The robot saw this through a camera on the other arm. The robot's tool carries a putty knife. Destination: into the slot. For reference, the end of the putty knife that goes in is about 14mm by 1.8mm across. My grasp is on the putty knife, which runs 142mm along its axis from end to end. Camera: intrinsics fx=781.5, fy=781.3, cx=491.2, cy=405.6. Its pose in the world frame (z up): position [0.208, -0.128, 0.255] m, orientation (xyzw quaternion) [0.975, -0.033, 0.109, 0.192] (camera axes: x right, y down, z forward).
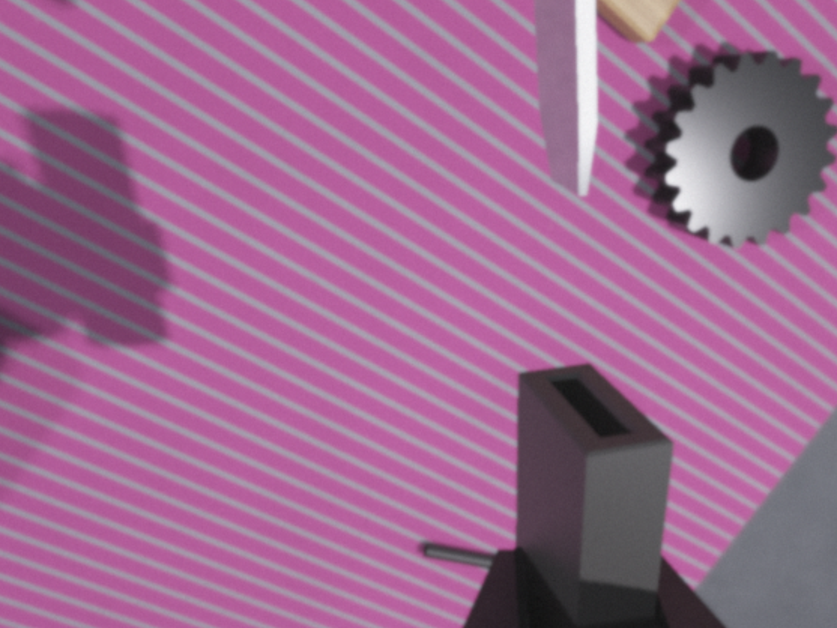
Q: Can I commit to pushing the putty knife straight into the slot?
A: Not yet. Swing the putty knife's tail end 4.3° right, pivoting on its tip. Roll it 2.7° counterclockwise, as seen from its tail end. Shift the putty knife 4 mm right and 8 mm towards the camera. Then guide it straight in.
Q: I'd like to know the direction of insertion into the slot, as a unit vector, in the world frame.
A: [0.00, -1.00, -0.08]
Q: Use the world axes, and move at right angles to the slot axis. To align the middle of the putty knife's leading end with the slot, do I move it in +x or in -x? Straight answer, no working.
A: +x
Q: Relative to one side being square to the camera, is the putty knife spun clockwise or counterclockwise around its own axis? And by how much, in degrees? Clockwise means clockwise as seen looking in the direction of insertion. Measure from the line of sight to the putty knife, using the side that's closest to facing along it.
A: 19.4° counterclockwise
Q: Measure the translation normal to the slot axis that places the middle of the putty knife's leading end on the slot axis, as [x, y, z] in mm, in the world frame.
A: [0.8, -0.7, 8.9]
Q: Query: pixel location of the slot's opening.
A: (589, 402)
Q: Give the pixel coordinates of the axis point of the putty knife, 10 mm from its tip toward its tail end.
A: (565, 97)
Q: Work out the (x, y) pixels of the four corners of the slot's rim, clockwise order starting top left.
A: (550, 377), (578, 374), (634, 430), (602, 435)
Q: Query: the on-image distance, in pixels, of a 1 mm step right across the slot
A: 8.3
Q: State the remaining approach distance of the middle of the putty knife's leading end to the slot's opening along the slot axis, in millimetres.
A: 24 mm
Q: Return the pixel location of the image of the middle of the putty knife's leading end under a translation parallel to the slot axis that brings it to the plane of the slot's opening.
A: (560, 373)
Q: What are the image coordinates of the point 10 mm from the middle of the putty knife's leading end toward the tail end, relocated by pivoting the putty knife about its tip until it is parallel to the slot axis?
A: (571, 96)
